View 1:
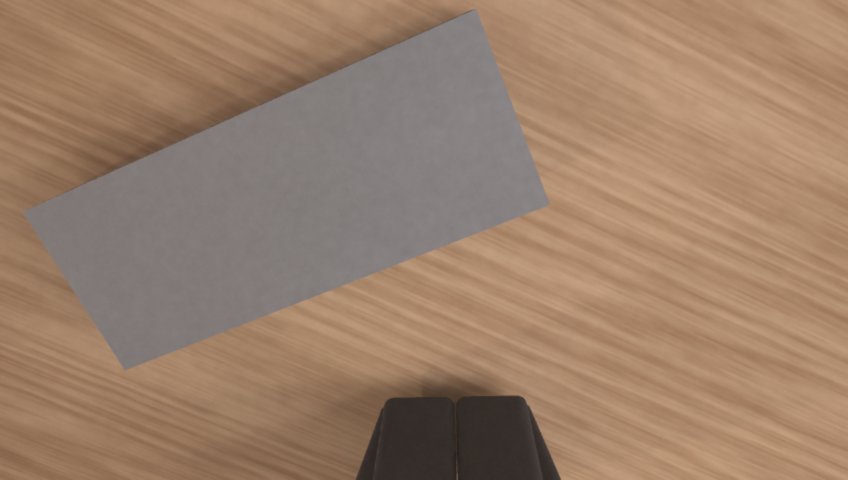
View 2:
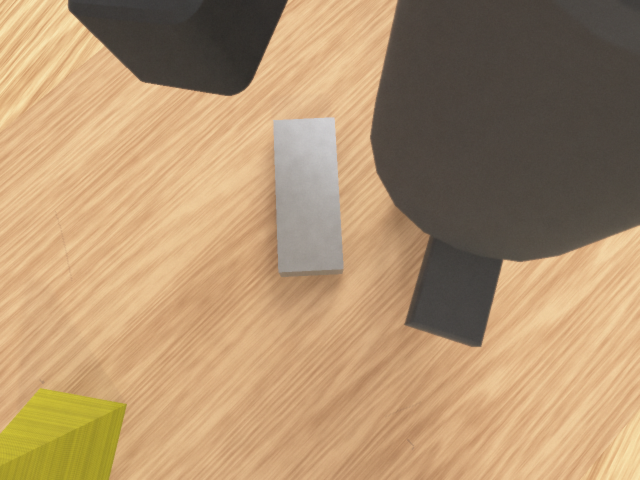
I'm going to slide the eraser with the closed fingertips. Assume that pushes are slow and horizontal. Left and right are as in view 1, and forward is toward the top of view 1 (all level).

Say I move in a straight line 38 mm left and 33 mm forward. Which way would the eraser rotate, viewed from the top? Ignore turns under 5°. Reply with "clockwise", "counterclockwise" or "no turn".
clockwise
